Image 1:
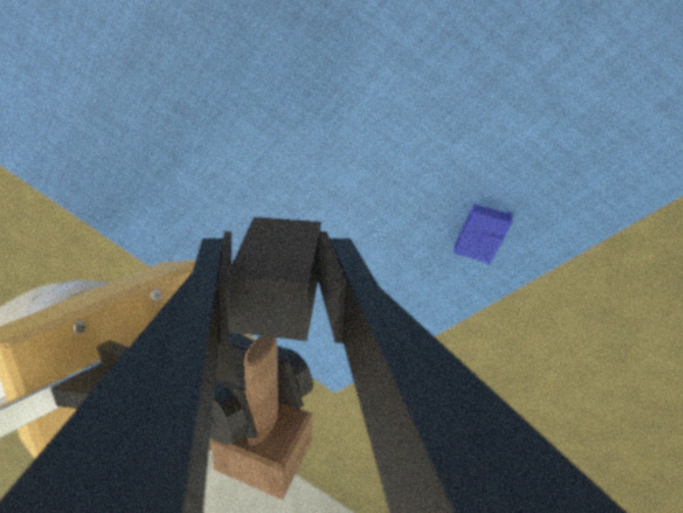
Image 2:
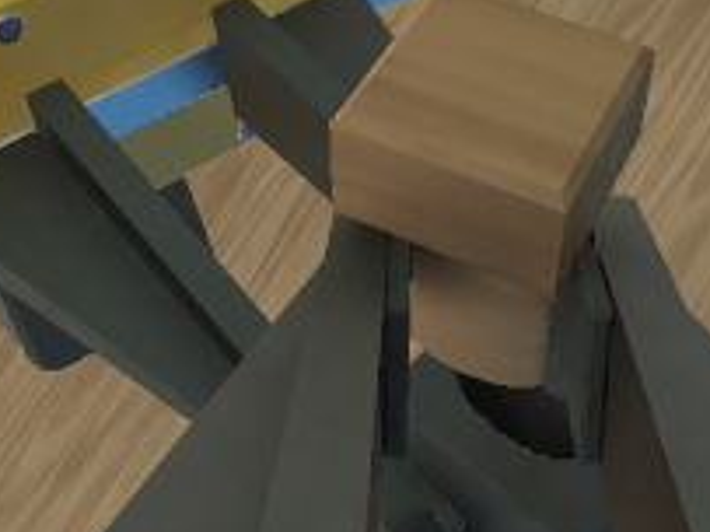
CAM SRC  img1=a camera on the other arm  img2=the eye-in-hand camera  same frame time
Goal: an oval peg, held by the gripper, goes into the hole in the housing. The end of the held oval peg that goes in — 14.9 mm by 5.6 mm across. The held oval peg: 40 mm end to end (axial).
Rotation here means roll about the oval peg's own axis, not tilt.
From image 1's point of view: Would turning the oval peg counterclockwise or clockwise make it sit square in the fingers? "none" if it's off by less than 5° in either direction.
clockwise
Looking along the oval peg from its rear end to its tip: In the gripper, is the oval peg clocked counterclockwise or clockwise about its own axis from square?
clockwise
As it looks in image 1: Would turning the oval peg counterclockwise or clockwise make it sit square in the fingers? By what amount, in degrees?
clockwise, 25°
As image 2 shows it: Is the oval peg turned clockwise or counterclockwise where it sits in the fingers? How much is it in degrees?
clockwise, 25°
